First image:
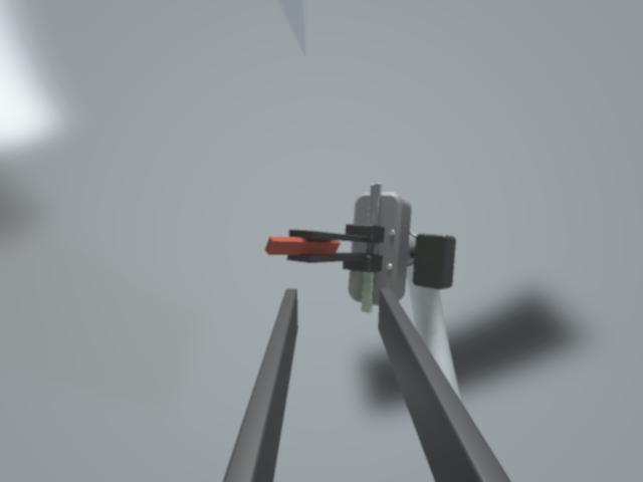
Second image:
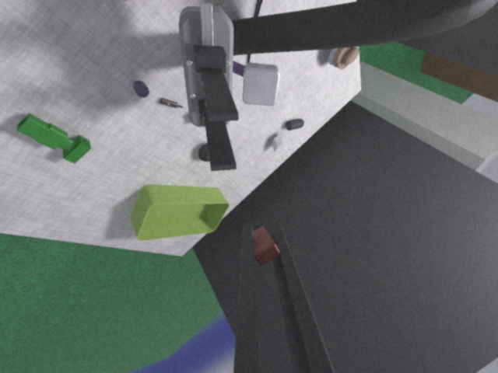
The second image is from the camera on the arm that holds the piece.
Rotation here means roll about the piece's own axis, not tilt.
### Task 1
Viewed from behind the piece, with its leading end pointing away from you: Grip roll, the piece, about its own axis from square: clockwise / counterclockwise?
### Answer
counterclockwise
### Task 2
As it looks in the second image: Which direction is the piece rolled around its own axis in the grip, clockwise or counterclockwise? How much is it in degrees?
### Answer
30° counterclockwise
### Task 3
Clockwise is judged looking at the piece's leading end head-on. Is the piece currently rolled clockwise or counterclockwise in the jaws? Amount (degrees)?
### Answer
30° clockwise
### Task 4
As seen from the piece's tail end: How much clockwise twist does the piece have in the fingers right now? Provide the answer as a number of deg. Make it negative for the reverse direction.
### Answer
-30
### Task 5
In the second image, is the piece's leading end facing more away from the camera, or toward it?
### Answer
away
